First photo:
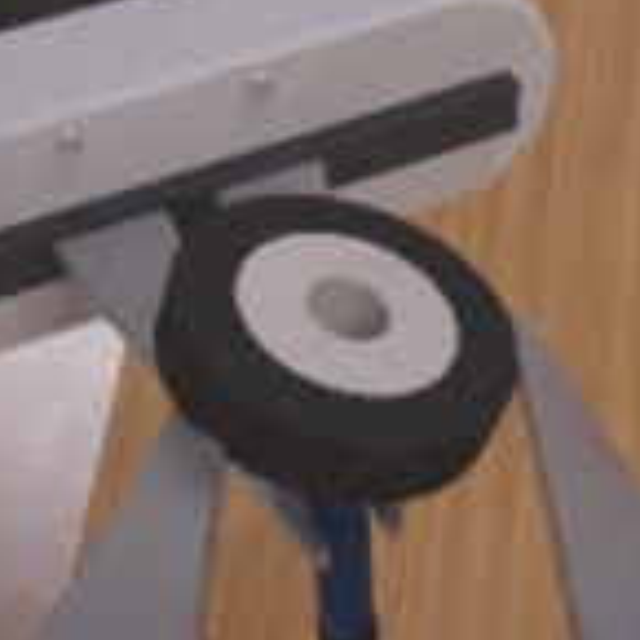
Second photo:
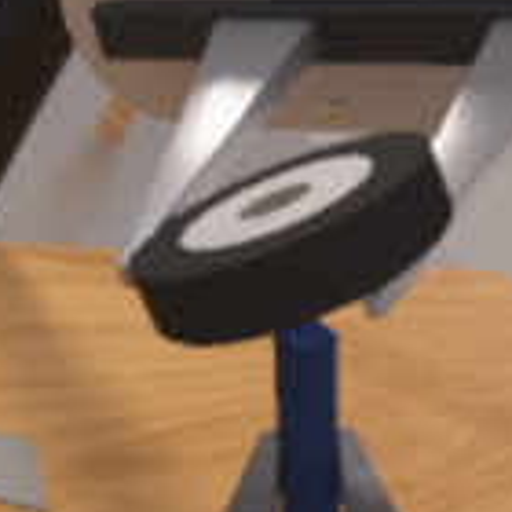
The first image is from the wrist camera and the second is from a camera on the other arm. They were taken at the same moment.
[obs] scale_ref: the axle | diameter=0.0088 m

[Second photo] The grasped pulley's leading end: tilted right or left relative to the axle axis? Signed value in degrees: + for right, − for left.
+21

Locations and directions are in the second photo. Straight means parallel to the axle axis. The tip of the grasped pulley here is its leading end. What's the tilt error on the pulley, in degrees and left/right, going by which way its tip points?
21° right
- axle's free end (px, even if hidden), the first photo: (329, 409)
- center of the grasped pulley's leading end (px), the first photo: (325, 366)
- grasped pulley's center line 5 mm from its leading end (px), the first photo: (337, 337)
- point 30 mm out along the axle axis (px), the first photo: (315, 249)
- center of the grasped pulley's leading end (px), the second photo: (303, 266)
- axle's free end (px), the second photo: (305, 327)
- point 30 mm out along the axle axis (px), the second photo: (299, 104)
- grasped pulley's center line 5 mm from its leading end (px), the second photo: (288, 233)
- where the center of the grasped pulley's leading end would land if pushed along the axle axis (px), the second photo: (304, 328)
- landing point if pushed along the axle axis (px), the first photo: (329, 408)
